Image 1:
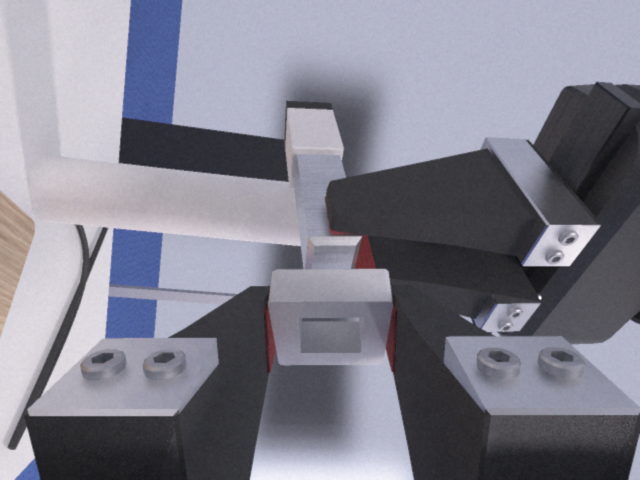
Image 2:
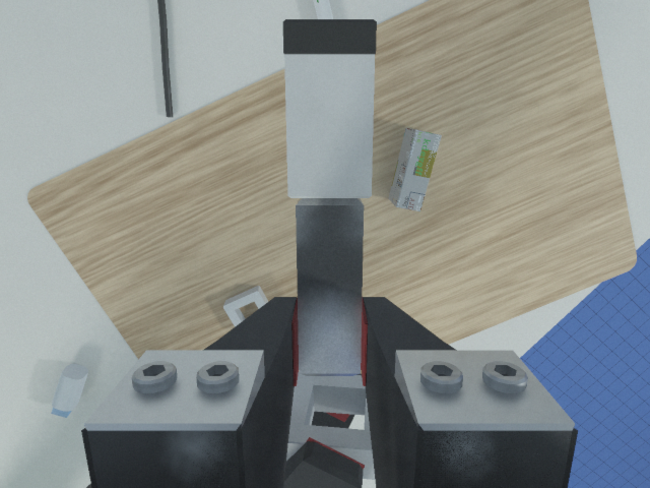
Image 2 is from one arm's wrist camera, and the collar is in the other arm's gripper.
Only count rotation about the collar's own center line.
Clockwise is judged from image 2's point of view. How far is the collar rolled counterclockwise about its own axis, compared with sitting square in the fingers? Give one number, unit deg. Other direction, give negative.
0.0
